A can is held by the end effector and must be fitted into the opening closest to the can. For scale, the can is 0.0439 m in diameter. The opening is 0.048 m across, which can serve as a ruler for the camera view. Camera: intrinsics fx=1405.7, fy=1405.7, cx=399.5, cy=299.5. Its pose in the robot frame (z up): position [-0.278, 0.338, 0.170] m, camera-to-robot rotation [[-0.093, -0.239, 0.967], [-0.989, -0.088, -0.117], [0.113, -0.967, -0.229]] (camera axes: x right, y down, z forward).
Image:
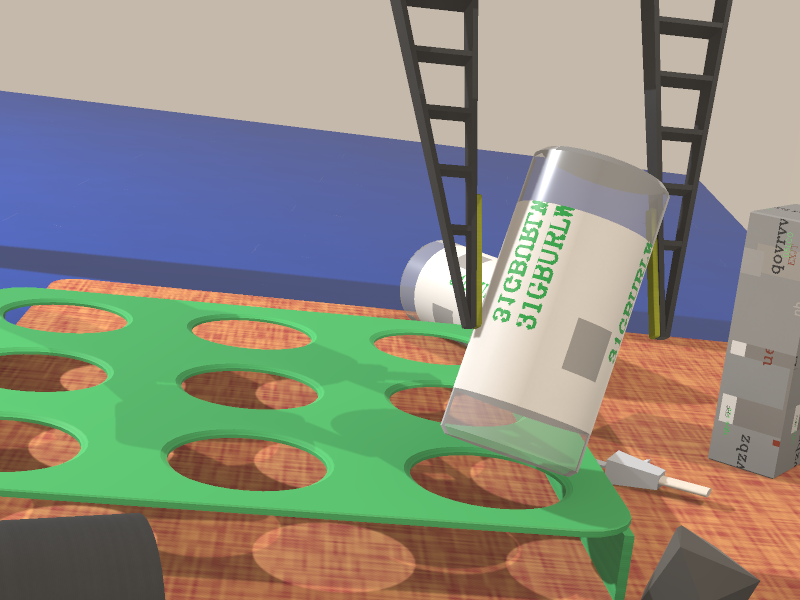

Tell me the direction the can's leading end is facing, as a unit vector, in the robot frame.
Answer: [-0.29, 0.26, -0.92]

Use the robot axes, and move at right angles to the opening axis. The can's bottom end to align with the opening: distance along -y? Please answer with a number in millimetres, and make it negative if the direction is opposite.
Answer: -4.4

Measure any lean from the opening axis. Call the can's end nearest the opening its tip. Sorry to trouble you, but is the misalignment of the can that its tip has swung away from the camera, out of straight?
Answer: No

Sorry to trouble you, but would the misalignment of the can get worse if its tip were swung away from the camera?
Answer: No

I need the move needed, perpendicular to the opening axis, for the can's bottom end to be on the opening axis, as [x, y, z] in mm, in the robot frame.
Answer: [1.7, 4.4, 0.0]

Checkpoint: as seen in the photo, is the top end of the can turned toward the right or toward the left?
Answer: right

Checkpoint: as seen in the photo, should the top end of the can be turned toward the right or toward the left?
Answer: left
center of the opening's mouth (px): (488, 476)
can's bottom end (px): (506, 455)
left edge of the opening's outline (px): (410, 465)
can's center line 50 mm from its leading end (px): (559, 300)
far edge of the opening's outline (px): (492, 451)
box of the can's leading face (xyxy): [444, 433, 569, 476]
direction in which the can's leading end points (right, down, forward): [-0.33, 0.94, -0.10]
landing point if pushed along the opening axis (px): (503, 479)
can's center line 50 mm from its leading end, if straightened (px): (528, 295)
